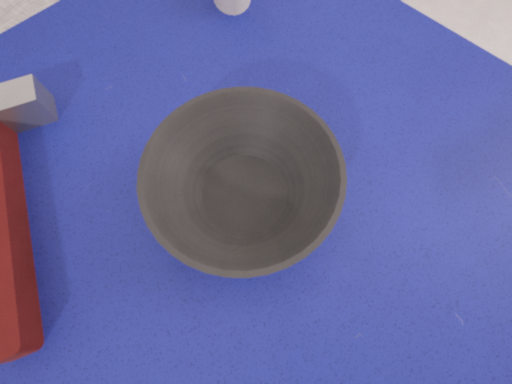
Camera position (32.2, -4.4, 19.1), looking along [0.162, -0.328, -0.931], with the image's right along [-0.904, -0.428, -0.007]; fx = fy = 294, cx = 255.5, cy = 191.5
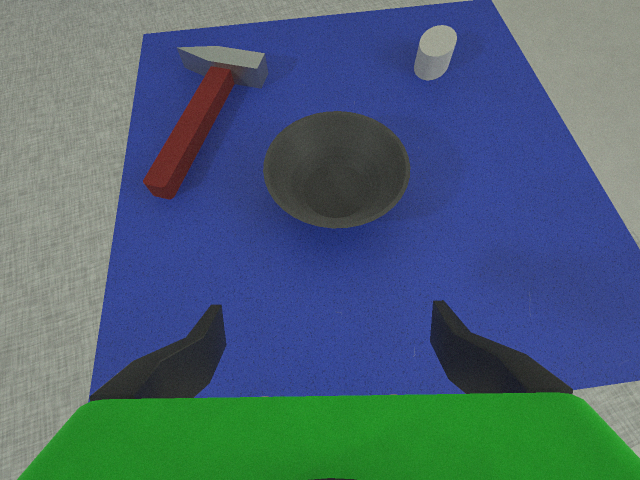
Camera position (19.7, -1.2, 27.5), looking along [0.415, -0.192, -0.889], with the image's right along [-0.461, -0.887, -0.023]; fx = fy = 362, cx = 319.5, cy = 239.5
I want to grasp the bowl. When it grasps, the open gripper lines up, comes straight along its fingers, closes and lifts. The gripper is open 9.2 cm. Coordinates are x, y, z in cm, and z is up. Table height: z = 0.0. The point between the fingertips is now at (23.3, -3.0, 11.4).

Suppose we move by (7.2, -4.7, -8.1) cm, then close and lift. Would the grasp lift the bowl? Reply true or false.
false

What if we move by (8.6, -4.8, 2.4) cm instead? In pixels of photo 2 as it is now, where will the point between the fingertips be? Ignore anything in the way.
(330, 119)

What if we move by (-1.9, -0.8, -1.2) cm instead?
(363, 358)

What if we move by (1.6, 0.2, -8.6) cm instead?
(313, 336)

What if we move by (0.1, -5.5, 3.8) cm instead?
(452, 229)
